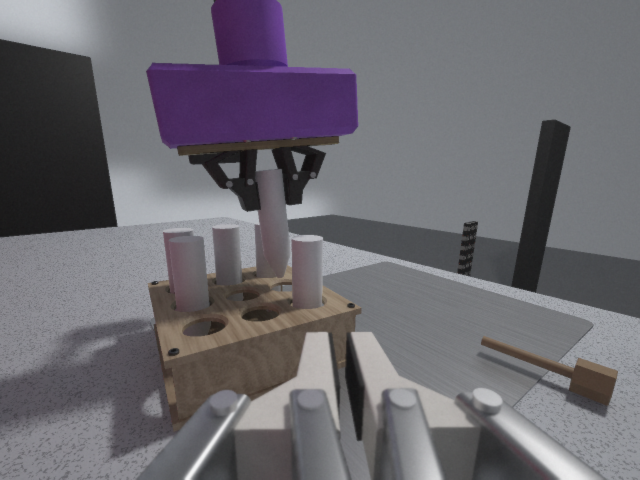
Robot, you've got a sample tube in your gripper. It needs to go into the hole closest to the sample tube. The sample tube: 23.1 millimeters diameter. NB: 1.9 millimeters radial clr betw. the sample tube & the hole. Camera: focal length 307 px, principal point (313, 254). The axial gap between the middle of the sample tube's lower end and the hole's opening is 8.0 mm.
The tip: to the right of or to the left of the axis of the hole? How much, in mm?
4 mm left

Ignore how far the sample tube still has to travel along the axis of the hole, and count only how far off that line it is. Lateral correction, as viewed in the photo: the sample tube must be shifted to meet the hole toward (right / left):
Right

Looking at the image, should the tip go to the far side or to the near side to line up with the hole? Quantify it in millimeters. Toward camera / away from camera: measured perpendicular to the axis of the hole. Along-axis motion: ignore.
Hard to tell from this view: somewhere between 8 mm to the near side and 2 mm to the far side. I'd look again from closer, or from another side.

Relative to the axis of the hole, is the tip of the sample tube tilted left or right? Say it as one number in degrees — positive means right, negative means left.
5.6

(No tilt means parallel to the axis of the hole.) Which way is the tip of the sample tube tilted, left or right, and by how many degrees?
Right, 5.6 degrees
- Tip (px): (280, 276)
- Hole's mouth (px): (285, 285)
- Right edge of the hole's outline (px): (300, 284)
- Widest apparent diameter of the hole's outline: 31 px
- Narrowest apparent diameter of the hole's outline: 11 px
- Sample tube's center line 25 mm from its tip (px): (277, 249)
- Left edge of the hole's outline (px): (270, 285)
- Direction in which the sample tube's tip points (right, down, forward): [0.09, 0.95, 0.30]
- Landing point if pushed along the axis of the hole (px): (280, 285)
